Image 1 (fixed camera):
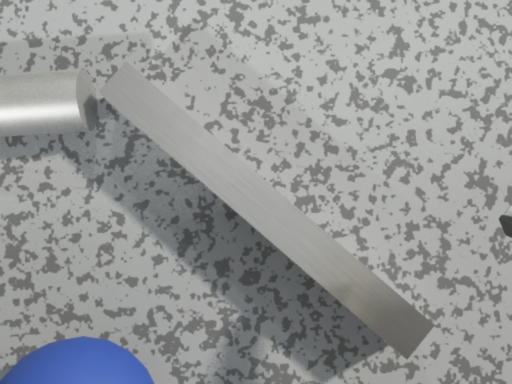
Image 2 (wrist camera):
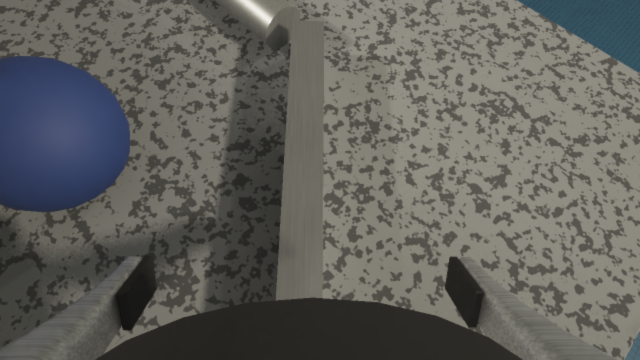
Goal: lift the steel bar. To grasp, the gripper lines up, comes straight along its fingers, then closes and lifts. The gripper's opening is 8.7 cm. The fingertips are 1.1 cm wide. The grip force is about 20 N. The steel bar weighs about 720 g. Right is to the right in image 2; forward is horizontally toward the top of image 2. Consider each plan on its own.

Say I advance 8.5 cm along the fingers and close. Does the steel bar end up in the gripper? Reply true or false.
true

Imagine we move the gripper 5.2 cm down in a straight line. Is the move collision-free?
Yes.

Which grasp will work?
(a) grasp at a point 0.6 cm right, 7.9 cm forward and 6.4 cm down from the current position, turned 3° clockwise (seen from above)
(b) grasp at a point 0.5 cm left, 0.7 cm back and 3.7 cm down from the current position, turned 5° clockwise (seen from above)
(a)

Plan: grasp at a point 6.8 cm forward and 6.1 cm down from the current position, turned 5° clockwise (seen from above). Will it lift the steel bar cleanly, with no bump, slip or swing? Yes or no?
Yes

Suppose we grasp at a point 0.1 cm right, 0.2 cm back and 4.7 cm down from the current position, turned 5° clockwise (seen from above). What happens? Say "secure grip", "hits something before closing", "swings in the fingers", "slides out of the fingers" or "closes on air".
swings in the fingers

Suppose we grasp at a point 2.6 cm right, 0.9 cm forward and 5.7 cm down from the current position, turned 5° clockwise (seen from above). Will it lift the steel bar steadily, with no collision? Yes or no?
No

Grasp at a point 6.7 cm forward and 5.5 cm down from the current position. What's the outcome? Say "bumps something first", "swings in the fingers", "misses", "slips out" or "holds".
holds

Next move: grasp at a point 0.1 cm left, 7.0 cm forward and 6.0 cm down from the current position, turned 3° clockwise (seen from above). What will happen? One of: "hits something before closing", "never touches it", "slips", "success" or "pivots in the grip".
success
